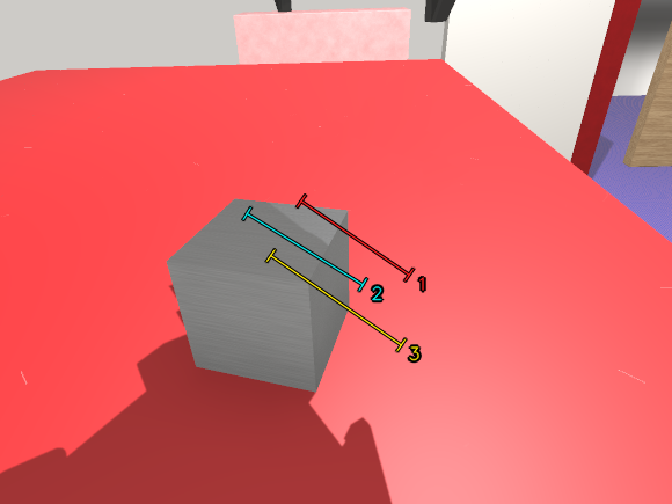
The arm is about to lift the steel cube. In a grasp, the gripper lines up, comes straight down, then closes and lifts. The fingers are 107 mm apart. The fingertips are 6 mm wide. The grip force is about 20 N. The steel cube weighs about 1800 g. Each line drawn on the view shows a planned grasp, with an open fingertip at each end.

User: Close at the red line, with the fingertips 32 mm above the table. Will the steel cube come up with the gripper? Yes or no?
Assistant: No
